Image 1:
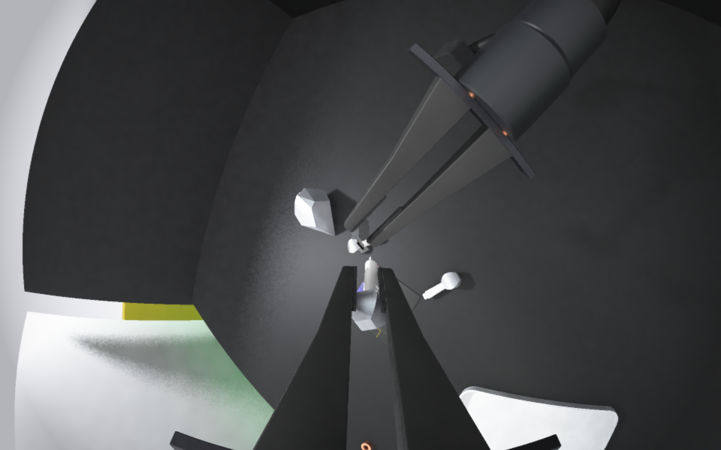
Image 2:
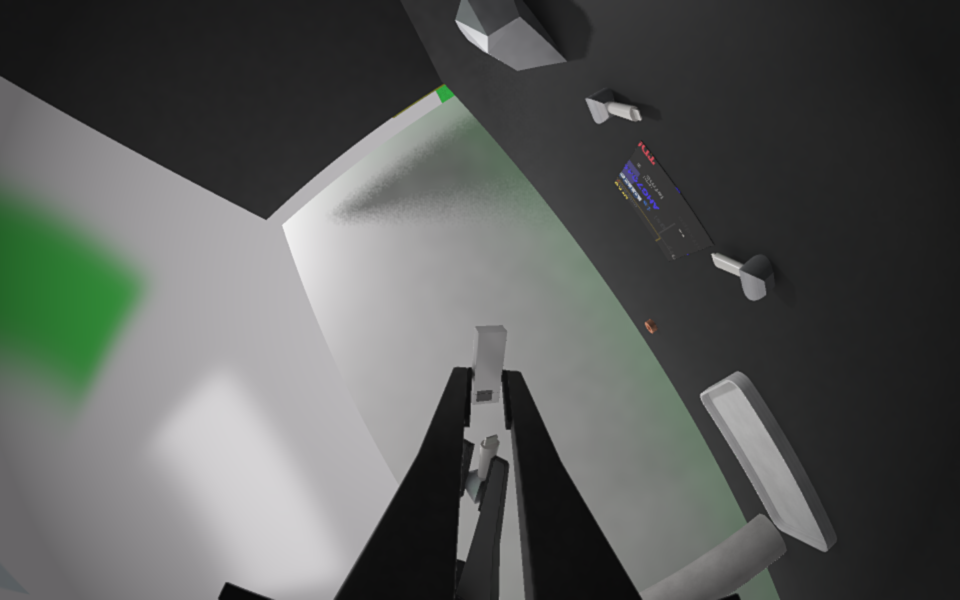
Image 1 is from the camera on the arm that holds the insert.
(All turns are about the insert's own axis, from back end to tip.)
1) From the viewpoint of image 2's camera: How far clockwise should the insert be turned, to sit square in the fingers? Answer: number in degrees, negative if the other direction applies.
-26
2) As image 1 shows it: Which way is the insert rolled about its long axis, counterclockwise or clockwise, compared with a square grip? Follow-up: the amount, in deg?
counterclockwise, 26°
